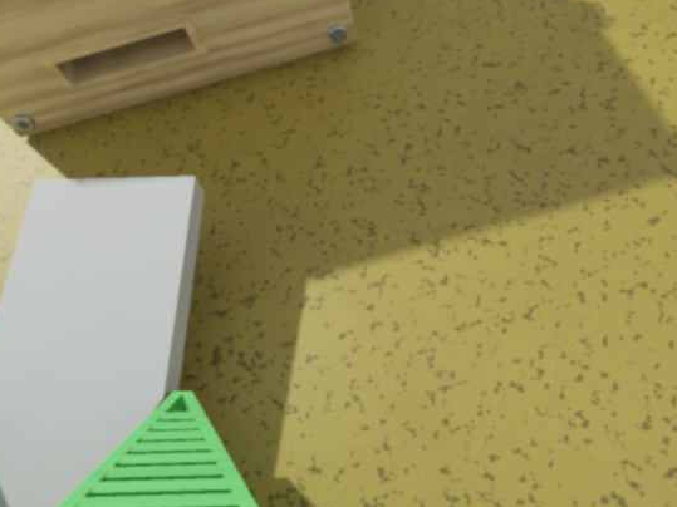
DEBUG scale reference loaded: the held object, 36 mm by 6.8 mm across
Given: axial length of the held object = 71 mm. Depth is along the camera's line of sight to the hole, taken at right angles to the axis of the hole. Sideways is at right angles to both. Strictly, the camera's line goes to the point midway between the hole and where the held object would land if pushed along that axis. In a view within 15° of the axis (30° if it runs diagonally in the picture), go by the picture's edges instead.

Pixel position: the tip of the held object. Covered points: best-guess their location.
[122, 186]
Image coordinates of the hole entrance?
[127, 57]
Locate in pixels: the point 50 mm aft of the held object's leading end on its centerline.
[76, 405]
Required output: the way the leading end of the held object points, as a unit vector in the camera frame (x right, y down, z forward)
[-0.03, -0.91, 0.41]
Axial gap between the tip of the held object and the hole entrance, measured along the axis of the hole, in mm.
48.2 mm
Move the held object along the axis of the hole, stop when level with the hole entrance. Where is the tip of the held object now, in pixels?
[124, 53]
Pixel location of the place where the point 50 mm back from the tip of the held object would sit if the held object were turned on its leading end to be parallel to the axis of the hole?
[117, 391]
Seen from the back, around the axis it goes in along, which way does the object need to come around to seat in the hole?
Counterclockwise
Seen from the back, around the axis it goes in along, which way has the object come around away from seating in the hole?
Clockwise
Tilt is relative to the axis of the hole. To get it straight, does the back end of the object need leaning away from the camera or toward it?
Toward the camera
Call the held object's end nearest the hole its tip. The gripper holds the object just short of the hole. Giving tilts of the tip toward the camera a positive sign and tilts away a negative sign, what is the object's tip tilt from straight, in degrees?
+11°
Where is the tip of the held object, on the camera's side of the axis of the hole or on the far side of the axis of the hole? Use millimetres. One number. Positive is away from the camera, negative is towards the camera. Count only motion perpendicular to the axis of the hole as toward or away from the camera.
-1.0
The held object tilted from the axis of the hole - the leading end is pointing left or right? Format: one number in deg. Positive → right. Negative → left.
+8
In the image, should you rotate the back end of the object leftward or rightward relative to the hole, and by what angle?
Rightward, 8°
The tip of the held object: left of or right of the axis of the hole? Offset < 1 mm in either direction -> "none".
none
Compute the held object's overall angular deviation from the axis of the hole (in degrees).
14°
